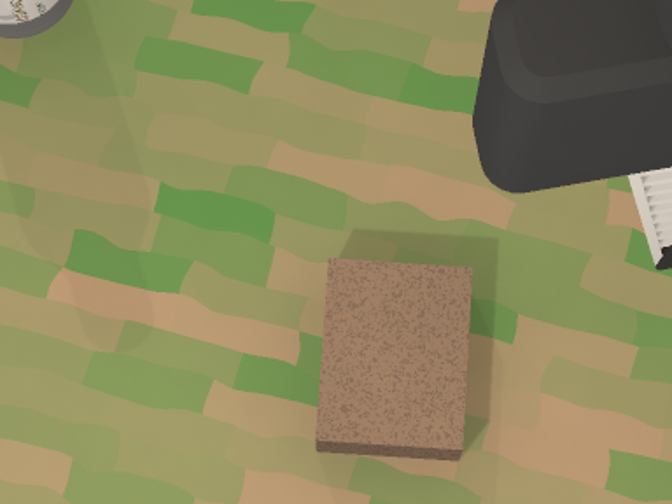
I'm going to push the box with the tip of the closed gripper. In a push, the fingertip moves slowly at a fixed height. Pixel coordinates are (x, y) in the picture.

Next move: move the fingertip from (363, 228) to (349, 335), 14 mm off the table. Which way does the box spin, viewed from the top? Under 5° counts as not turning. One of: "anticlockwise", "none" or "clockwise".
anticlockwise
